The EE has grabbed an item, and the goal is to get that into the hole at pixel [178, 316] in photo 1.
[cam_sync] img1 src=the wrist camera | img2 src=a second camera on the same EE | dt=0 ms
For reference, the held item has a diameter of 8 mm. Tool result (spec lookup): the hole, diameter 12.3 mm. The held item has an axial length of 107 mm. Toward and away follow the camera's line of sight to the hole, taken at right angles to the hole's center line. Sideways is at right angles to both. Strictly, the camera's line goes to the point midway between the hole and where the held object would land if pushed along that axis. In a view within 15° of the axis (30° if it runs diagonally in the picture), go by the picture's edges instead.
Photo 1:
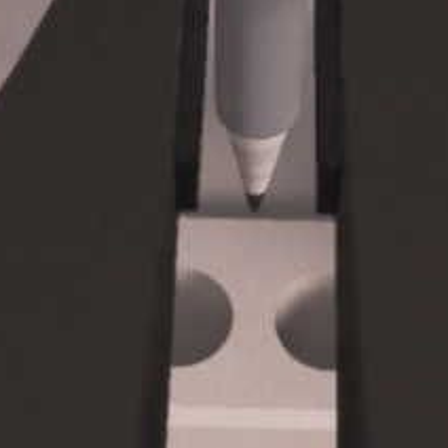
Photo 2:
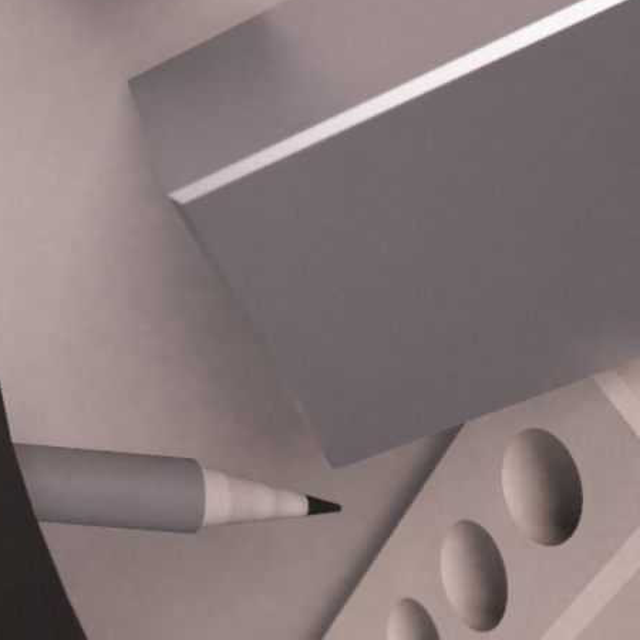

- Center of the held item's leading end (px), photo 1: (254, 209)
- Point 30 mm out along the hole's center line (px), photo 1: (170, 161)
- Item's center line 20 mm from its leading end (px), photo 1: (258, 90)
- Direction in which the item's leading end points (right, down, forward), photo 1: [-0.01, 0.70, 0.72]
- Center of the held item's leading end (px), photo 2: (339, 508)
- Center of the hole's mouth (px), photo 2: (472, 574)
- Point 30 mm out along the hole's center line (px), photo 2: (234, 556)
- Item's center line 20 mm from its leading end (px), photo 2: (172, 494)
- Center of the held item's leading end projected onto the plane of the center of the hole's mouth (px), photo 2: (497, 521)
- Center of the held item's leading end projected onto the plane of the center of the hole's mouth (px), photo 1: (252, 305)
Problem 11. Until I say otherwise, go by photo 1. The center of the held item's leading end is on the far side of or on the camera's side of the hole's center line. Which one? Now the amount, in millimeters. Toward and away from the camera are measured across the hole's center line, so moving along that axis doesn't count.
1 mm to the far side
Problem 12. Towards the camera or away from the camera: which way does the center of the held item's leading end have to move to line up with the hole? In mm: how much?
1 mm towards
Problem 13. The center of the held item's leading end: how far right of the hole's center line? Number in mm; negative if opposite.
8
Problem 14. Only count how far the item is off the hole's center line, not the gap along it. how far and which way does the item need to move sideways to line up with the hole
8 mm left
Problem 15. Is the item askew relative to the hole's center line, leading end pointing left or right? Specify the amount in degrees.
0 degrees
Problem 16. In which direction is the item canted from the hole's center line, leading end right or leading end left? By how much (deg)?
0 degrees
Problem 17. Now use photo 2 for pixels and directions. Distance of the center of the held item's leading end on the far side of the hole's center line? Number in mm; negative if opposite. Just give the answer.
-6
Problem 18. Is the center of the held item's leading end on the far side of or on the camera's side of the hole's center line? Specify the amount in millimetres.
6 mm to the camera's side
